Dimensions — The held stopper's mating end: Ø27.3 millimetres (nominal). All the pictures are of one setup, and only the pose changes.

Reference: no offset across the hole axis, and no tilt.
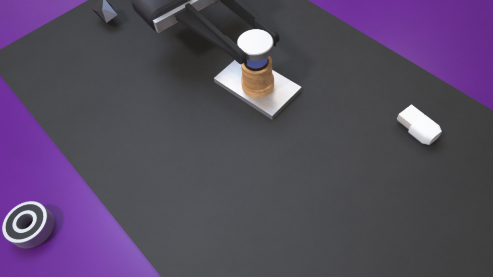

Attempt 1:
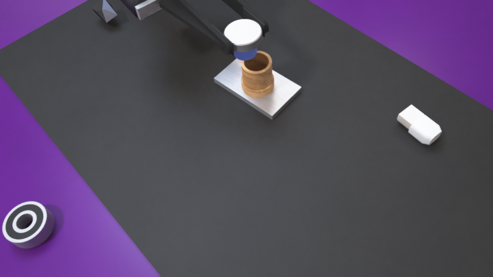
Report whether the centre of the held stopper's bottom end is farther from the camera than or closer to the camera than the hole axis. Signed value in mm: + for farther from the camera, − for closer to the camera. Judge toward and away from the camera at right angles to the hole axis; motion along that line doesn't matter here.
-9.4

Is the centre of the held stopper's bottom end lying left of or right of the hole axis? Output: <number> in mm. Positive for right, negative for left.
-10.9

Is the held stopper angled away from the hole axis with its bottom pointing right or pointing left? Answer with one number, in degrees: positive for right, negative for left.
2
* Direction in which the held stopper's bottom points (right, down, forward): [0.09, 0.56, 0.82]
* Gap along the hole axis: 25.3 mm

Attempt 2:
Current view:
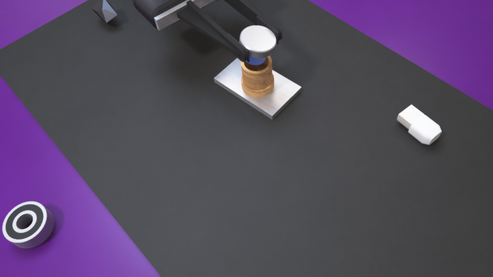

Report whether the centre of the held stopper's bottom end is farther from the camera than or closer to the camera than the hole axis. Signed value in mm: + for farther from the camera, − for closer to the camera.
-1.5

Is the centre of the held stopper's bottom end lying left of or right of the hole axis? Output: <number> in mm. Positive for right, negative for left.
-1.6

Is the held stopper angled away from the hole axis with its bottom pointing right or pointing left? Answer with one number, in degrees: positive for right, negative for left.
-11
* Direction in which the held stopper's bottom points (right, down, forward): [-0.12, 0.52, 0.84]
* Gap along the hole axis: 9.5 mm

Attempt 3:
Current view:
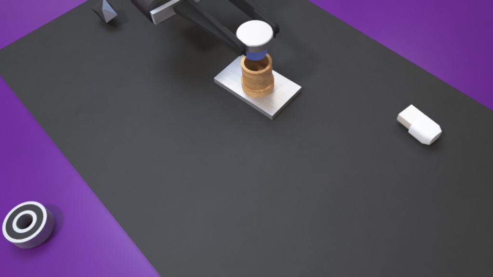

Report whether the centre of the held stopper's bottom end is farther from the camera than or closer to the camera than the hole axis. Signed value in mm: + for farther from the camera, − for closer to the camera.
-0.1

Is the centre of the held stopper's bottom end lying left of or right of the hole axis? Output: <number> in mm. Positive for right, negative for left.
0.0

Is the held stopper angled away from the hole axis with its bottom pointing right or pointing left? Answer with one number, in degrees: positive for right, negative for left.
0
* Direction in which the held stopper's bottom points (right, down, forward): [0.06, 0.55, 0.83]
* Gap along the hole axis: 14.6 mm
